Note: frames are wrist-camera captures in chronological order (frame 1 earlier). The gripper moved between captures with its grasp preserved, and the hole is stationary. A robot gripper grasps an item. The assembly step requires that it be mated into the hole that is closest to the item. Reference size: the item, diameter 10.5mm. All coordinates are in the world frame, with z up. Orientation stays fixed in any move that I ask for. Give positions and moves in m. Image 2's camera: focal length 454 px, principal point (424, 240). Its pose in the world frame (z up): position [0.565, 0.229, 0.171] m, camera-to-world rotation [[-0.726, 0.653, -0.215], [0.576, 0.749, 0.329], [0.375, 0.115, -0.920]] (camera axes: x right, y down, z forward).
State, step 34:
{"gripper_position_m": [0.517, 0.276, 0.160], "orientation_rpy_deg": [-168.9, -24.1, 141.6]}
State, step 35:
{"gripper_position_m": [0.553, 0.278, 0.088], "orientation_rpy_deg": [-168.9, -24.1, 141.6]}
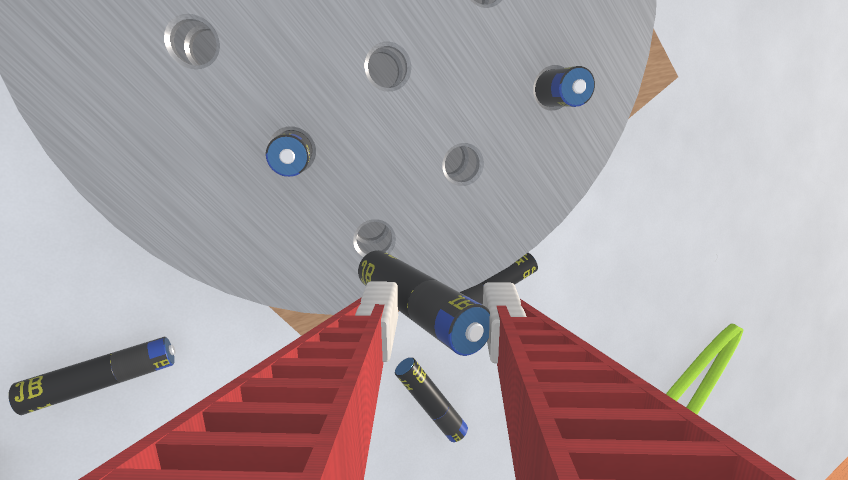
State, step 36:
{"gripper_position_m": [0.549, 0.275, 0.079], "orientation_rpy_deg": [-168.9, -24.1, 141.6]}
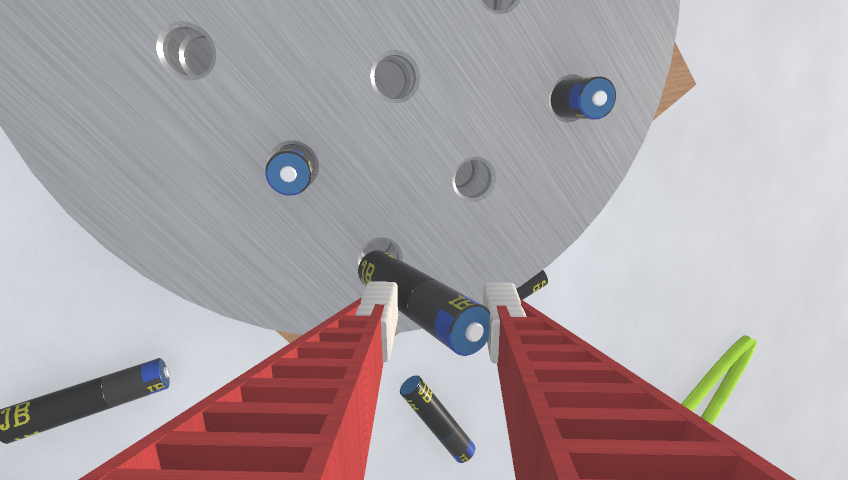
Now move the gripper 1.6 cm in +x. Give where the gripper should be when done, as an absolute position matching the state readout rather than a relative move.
[0.565, 0.275, 0.079]
